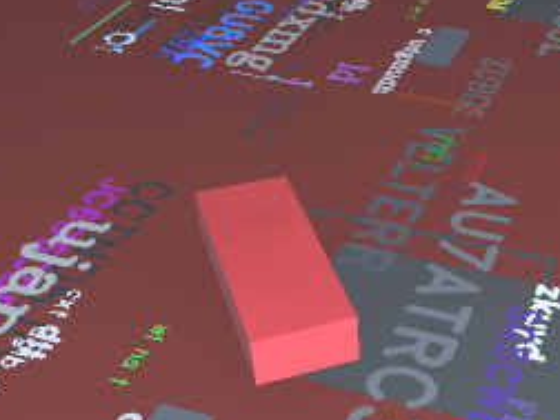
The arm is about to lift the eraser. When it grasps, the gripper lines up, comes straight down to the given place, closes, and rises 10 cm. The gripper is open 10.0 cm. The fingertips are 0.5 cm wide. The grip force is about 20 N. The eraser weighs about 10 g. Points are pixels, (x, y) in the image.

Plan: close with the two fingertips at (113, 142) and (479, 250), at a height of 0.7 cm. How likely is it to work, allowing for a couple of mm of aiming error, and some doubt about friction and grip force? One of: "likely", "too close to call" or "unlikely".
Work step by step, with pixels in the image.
Way in: clear.
The fingers overlap it by 0.4 cm from their tips.
They only catch its edge, so the first finger pushes it aside.
Answer: unlikely
